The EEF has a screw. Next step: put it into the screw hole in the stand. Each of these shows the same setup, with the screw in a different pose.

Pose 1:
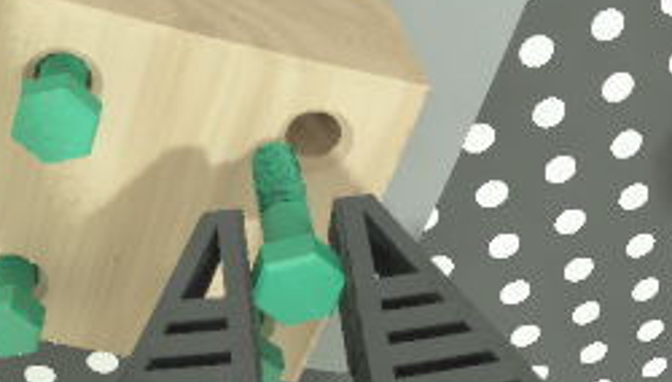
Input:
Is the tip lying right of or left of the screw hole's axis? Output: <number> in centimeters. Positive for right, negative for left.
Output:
-0.5
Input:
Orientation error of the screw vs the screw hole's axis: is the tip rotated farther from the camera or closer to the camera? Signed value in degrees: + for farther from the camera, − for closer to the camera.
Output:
0
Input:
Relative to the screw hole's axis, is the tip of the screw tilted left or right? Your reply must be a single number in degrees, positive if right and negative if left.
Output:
0
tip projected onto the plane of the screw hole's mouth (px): (273,153)

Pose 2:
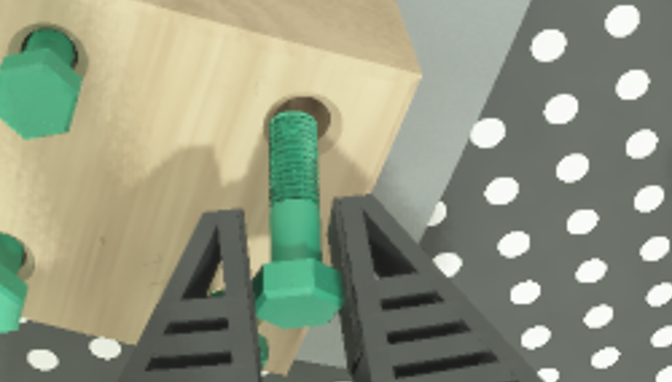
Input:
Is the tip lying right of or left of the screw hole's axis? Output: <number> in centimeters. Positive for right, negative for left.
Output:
-0.1
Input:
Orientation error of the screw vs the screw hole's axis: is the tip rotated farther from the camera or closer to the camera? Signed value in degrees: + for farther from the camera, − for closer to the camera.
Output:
-21
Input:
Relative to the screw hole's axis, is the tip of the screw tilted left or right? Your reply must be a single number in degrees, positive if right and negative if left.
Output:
4
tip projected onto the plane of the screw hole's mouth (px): (292,119)

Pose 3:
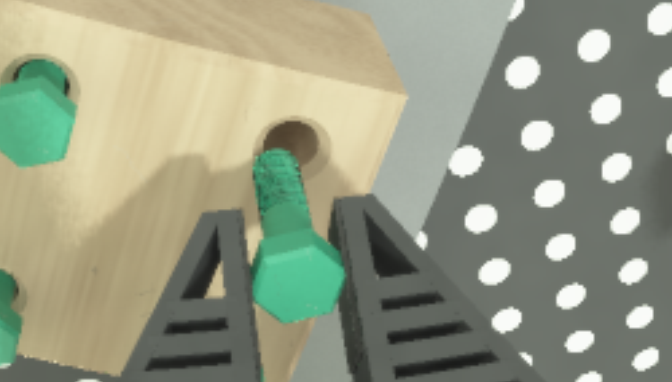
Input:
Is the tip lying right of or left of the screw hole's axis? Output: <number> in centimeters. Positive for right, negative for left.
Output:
-0.3
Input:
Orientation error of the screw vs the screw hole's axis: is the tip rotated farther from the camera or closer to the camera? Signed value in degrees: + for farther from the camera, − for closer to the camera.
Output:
1
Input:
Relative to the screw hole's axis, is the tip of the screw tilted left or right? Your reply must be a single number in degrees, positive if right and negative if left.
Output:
0
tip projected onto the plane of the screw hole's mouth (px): (274,163)

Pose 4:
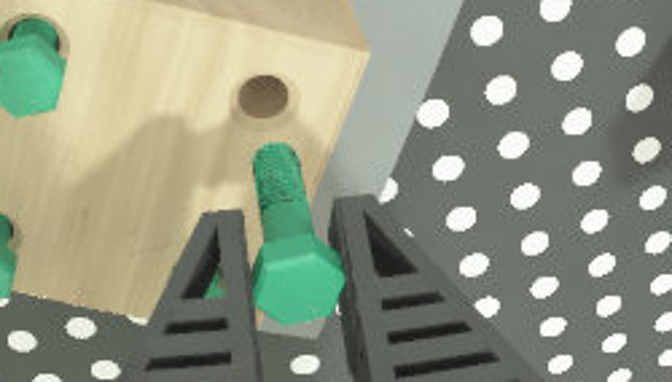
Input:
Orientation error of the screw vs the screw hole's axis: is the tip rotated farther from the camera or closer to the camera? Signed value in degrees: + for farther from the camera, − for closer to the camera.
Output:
0
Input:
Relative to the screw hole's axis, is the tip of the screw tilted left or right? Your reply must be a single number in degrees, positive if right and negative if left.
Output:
0
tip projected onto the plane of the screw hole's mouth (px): (264,102)

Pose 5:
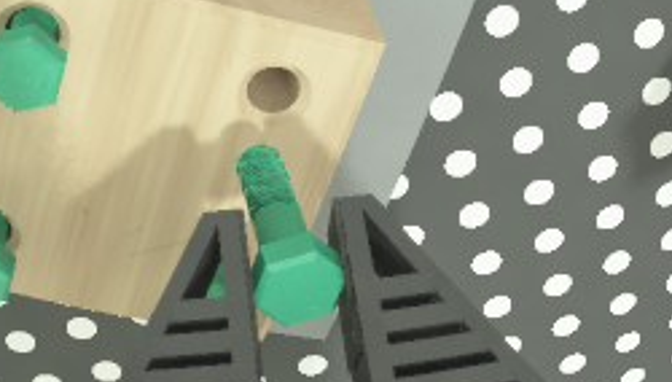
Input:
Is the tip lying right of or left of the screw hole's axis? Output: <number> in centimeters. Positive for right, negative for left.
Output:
-0.4
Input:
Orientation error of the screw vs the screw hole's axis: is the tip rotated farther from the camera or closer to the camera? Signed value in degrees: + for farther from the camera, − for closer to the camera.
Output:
0
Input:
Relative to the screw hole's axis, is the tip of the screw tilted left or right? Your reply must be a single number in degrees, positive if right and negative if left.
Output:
-5
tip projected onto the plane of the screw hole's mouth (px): (252,124)

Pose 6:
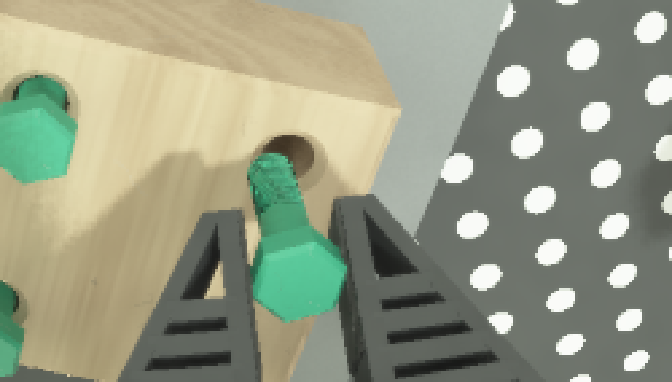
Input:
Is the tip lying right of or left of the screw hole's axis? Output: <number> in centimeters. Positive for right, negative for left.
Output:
-0.3
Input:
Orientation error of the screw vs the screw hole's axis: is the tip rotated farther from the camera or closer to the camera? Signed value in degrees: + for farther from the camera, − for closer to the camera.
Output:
3
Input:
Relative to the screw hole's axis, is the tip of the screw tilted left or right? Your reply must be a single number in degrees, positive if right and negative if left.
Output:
-1
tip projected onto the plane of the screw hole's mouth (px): (268,162)

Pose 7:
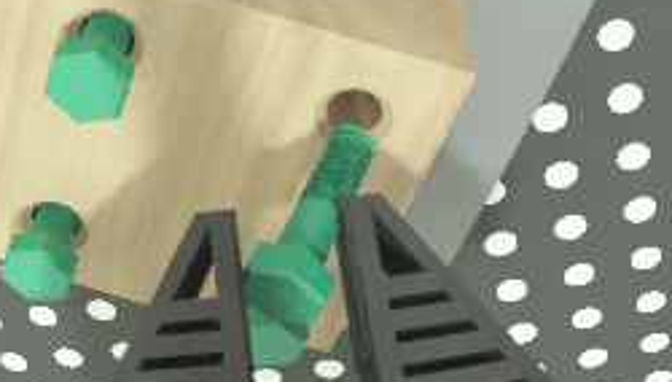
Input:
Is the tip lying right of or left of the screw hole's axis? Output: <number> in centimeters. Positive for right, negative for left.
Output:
0.0
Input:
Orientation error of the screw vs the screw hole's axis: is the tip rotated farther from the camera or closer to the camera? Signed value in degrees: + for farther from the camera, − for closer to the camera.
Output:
-7
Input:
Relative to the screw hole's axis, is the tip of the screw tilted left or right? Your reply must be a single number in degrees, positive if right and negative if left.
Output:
18
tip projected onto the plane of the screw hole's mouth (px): (353,128)

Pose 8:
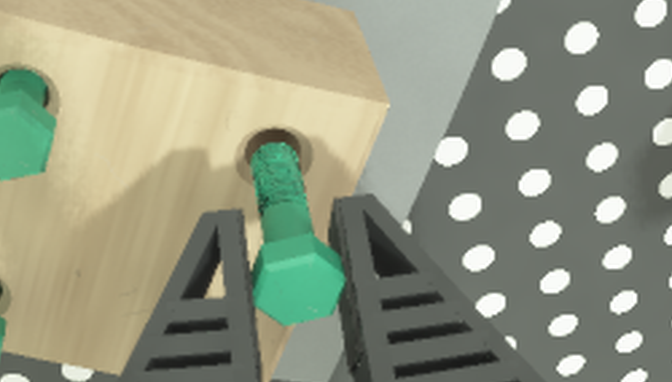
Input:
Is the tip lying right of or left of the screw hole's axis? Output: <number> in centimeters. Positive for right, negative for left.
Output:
0.0
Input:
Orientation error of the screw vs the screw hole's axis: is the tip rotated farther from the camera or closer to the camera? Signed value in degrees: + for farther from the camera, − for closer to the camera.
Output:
0
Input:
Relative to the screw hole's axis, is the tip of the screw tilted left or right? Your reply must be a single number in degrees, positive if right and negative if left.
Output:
0
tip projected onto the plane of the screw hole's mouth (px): (273,157)
